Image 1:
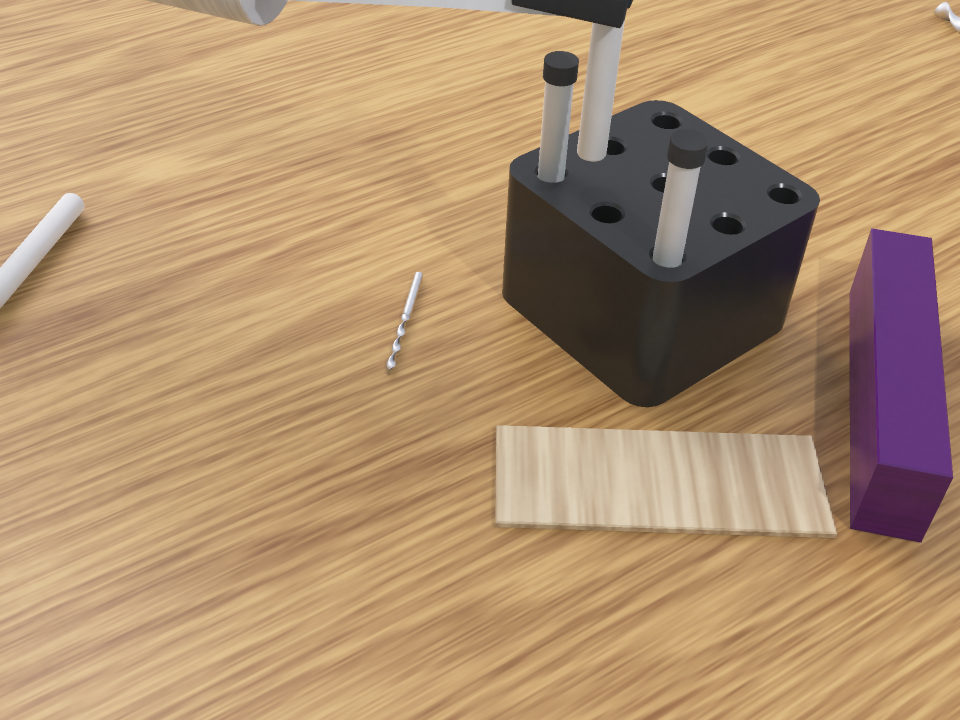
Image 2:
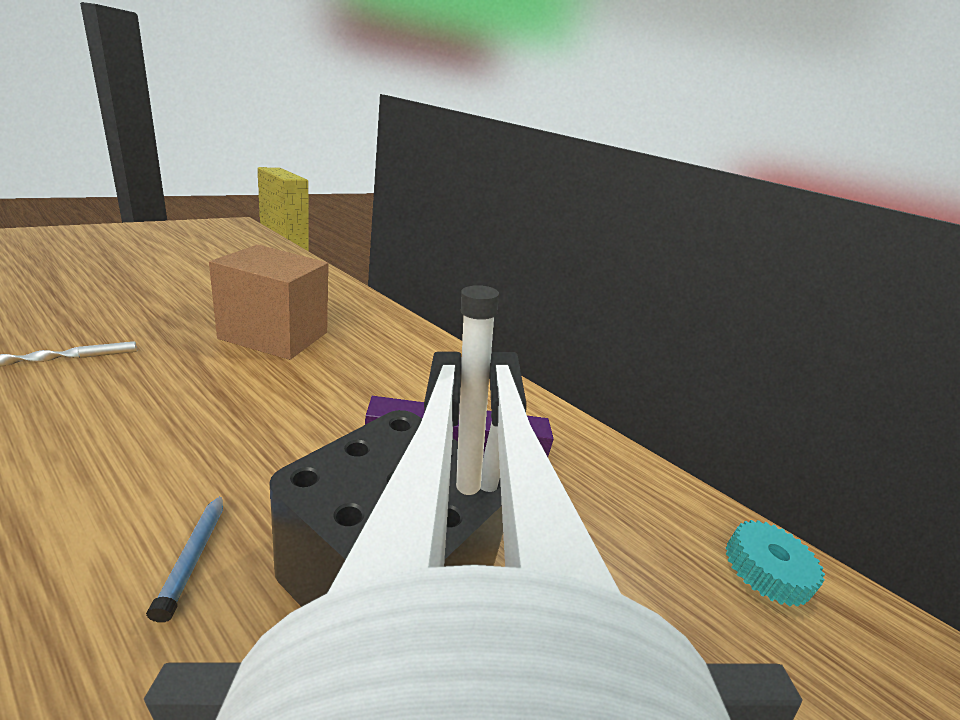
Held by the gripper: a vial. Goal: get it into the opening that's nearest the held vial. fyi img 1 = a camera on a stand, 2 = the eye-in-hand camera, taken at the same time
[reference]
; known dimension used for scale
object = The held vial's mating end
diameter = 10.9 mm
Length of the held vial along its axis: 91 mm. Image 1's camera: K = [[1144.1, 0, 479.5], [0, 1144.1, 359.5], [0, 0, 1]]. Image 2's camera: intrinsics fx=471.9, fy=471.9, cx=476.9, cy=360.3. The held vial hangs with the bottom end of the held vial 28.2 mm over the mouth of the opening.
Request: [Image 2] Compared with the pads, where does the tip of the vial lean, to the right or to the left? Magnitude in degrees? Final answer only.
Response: 3 deg left

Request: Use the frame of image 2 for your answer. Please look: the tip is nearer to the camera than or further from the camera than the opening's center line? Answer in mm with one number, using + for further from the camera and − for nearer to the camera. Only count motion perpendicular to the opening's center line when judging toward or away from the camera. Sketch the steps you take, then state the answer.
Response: Image 2: tip at (468,486), opening at (448,515)
Image 1: tip at (591,155), opening at (607,212)
Let g be the gap along the axis, d the offset away from image 2's camera, and s the offset to the right in image 2
s ≈ 6.2 mm
In image 2 it looks 13.6 mm out along the axis: 0.68 g + 0.73 d - 0.01 s = 13.6
In image 1 it looks 20.1 mm out along the axis: 0.81 g - 0.12 d - 0.58 s = 20.1
Solving: g = 28.1 mm, d = -7.5 mm
Final answer: -7.5

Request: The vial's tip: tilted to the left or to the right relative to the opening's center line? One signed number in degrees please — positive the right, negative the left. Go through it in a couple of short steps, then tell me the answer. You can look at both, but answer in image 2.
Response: Tip at (468,486)
50 mm back along its center line: (474,392)
If it were straight, that would be at (489,393)
The difference has a component of 14.8 px to the left
At about 2.56 px/mm, that's 14.8 / 2.56 = 5.8 mm
Its upper end leans asin(5.8 / 50) = 7° that way, so its tip points to the right
Final answer: 7

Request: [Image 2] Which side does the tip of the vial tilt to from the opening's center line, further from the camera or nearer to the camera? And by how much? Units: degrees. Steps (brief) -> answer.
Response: Tip at (468,486)
50 mm back along its center line: (474,392)
If it were straight, that would be at (489,393)
The difference has a component of 1.1 px nearer to the camera
At about 1.37 px/mm, that's 1.1 / 1.37 = 0.8 mm
Its upper end leans asin(0.8 / 50) = 1° that way, so its tip points further from the camera
Final answer: 1 deg further

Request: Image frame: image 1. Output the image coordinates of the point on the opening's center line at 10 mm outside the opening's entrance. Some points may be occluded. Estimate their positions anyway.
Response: (610,191)

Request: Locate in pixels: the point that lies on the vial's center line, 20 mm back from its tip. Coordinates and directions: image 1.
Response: (597,105)

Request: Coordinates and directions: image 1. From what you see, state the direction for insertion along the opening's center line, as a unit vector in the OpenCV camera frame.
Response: [-0.03, 0.72, 0.70]

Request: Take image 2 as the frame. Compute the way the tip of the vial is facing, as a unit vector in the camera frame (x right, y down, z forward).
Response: [-0.05, 0.87, 0.49]

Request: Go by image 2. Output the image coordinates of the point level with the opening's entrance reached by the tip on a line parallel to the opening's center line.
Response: (458,530)

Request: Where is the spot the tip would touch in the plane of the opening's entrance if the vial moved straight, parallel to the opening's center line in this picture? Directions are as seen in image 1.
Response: (584,216)
